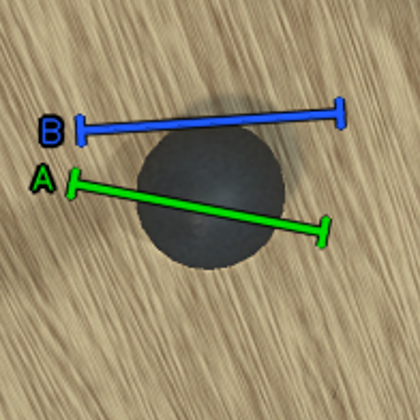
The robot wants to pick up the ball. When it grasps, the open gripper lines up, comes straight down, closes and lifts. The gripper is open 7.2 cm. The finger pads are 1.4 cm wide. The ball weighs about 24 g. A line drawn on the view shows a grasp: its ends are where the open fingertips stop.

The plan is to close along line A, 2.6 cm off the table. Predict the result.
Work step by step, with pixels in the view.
Open fingertips: [73, 183] and [323, 232]
Way in: clear.
The fingers overlap it by 1.7 cm from their tips.
Width at the pads: 4.0 cm
Once gripped, the pads press on it about 10° from head-on.
Weight: about 24 g
Center of mass: [211, 193], 0.3 cm horizontally from the middle of where it's gripped
The pads can hold that.
Answer: It's held firmly, and lifts cleanly.
